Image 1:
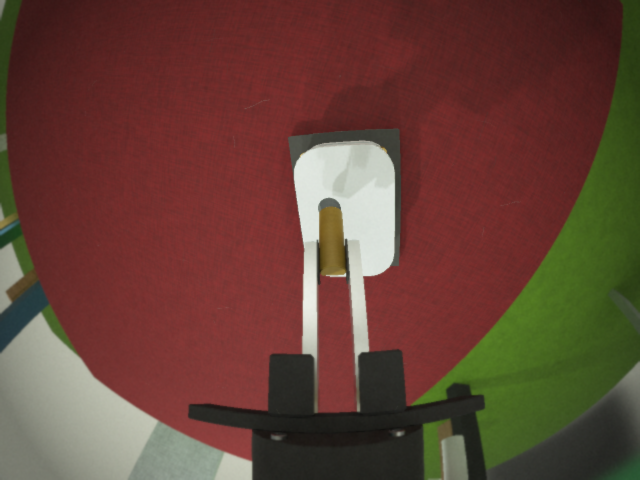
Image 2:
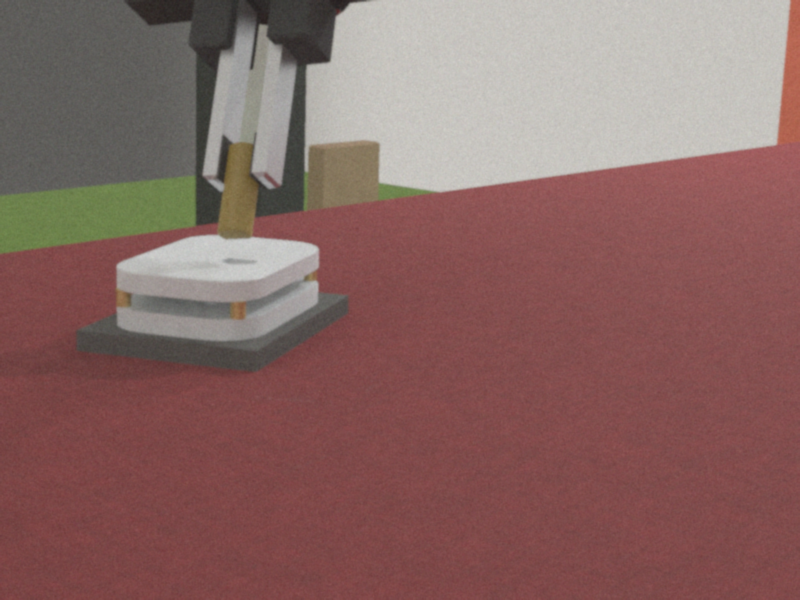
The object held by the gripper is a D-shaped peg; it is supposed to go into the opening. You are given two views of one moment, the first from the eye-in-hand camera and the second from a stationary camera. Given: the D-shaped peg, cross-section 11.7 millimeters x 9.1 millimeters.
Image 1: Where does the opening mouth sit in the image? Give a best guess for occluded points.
[329, 208]
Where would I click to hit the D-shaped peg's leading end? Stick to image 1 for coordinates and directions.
[330, 213]
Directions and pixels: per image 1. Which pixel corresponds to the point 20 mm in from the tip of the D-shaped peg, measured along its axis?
[332, 247]
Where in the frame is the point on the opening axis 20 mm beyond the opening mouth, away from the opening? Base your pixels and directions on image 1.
[324, 223]
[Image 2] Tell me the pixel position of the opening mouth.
[239, 261]
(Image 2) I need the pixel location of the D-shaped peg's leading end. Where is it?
[234, 236]
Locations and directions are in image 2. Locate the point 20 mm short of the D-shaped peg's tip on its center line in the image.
[241, 181]
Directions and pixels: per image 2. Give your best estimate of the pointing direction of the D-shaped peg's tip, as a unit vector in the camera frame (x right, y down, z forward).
[-0.09, 0.95, -0.31]
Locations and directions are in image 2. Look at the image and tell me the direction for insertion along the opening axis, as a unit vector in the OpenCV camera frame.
[-0.03, 0.98, 0.22]
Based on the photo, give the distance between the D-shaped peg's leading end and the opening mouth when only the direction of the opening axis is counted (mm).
8.5
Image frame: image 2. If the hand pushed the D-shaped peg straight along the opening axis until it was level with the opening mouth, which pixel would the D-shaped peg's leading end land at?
[234, 260]
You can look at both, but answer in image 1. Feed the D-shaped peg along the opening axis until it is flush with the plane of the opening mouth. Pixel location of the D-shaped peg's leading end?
[332, 207]
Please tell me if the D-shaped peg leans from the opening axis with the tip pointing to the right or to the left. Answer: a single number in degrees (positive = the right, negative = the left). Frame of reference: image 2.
-7
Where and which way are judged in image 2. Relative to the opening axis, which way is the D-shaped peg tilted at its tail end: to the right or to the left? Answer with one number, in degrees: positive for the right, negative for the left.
7
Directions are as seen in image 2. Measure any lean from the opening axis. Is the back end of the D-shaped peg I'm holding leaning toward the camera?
No.
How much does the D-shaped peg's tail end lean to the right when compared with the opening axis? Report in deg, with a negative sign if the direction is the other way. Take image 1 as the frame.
16
